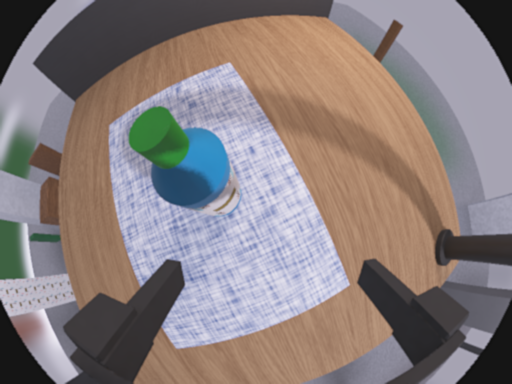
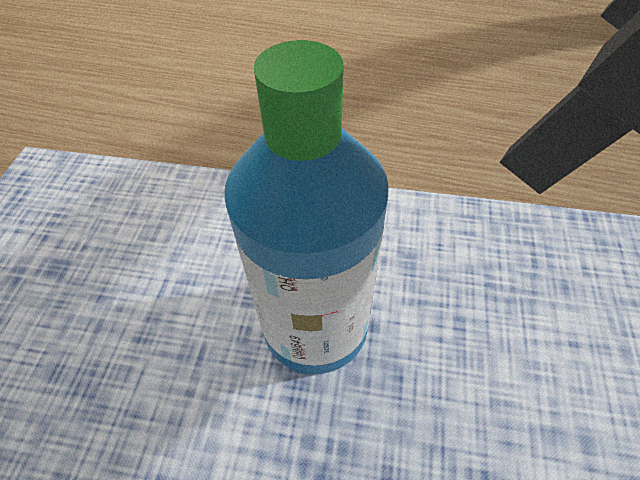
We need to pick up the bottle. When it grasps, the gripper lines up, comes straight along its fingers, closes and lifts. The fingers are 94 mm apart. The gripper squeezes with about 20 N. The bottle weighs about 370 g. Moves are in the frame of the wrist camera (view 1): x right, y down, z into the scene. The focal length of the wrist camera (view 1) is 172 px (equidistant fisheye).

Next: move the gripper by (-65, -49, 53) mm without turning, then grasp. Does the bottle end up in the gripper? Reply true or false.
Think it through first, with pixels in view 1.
Open fingertips: (141, 183) and (245, 184)
Their height above the table: 124 mm
Way in: clear.
The fingers overlap it by 26 mm from their tips.
Width at the pads: 64 mm
Once gripped, the pads press on it about 10° from head-on.
Weight: about 370 g
Center of mass: (204, 181)
The pads can hold that.
Answer: true
